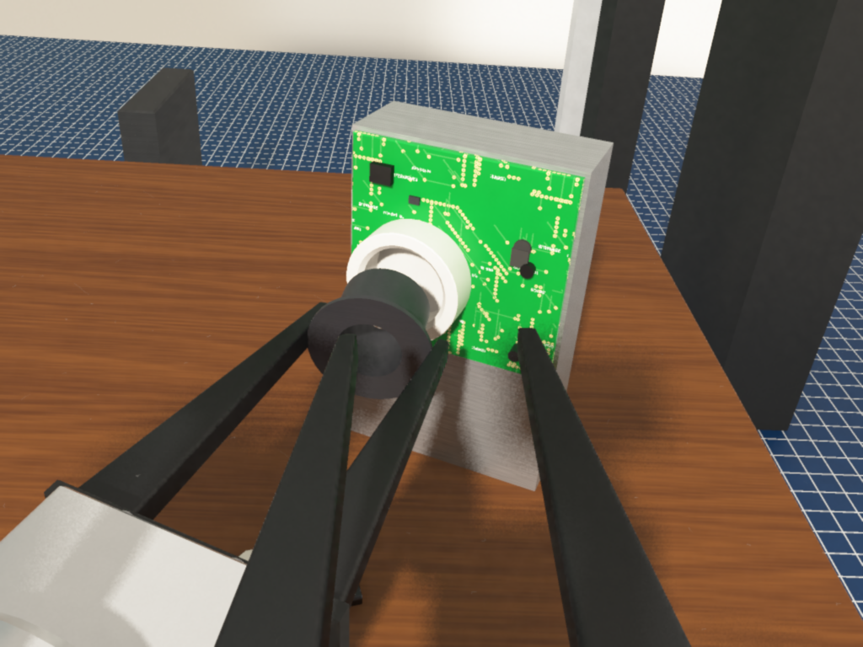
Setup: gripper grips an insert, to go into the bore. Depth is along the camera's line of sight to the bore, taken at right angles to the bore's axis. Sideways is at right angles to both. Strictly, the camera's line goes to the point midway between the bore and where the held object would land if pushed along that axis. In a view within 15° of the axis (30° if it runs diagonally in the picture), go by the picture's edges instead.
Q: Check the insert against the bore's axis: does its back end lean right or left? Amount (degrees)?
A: Right, 14.3°
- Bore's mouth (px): [400, 290]
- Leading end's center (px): [386, 305]
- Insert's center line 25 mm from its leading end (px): [371, 344]
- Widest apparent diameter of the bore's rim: 88 px
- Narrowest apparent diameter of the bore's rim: 70 px
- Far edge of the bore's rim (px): [376, 314]
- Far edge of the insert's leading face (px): [362, 330]
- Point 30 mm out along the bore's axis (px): [367, 324]
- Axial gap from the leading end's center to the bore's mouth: 13 mm
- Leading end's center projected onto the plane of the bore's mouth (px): [400, 290]
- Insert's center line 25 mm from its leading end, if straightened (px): [357, 335]
